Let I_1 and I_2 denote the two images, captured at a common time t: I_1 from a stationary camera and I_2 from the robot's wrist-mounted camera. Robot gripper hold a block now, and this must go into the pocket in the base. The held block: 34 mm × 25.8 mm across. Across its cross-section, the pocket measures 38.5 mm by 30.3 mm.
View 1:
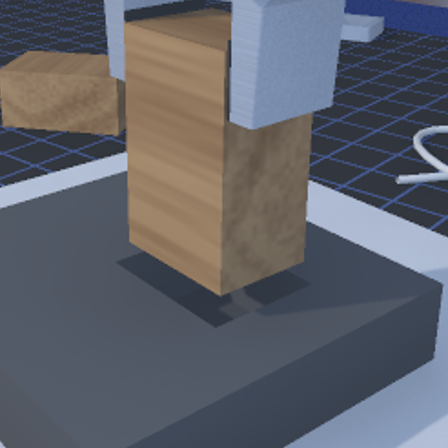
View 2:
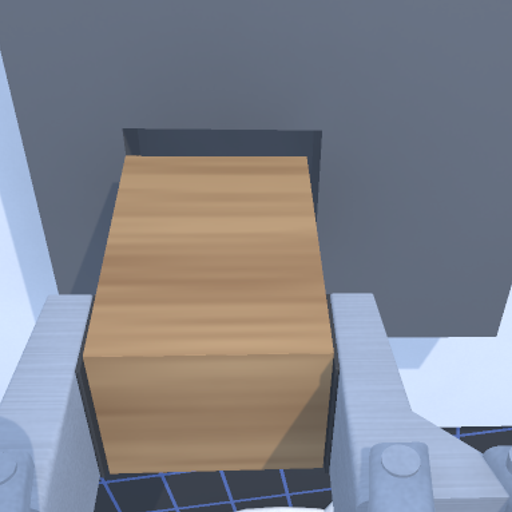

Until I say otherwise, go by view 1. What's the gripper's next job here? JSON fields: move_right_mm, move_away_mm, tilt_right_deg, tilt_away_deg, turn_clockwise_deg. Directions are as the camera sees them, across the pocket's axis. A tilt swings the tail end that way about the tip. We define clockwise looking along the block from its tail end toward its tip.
{"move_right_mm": -0.7, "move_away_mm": 0.8, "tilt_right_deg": 0, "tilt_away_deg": -1, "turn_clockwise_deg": 0}
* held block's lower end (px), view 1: (214, 251)
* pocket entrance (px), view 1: (211, 272)
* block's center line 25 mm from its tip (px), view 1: (215, 153)
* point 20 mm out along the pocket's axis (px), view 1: (211, 197)
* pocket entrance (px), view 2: (225, 198)
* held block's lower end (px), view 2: (219, 214)
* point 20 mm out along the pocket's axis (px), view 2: (223, 254)
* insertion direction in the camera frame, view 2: [-0.06, -0.69, 0.72]
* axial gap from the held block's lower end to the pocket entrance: 6.3 mm
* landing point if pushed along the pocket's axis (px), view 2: (220, 198)
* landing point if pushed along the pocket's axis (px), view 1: (214, 274)

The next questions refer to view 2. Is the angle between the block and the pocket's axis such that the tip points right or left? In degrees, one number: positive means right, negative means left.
-0.6
